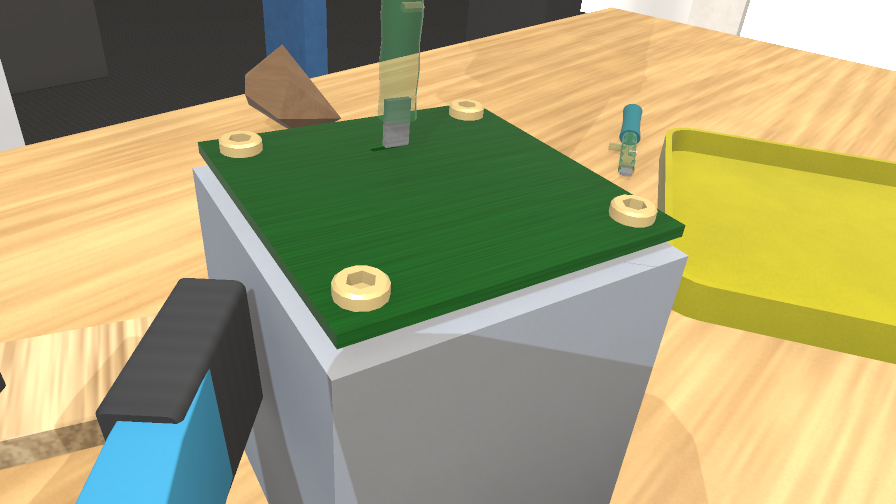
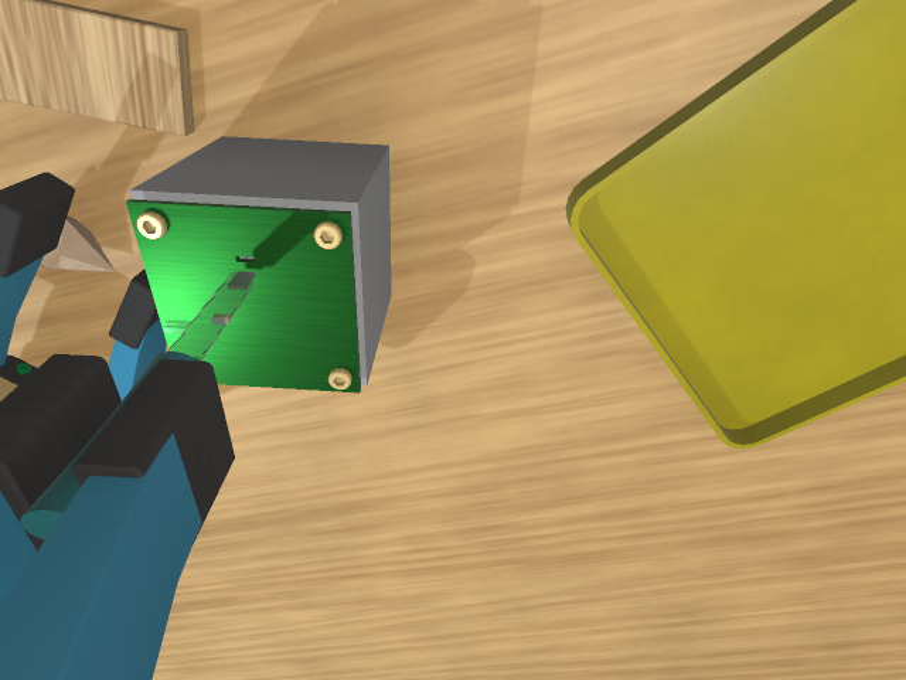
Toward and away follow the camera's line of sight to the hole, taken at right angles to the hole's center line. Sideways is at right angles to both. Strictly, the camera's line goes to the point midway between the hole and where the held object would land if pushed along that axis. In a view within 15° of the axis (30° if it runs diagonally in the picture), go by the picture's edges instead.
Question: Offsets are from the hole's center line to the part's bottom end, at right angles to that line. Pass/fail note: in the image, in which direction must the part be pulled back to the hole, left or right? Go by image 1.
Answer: Left
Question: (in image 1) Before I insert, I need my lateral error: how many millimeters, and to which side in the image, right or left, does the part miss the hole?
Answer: 2.0 mm, right
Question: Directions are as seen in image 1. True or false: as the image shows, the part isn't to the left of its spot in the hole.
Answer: True
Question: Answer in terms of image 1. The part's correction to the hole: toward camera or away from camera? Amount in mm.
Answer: Away from camera, 2.5 mm.
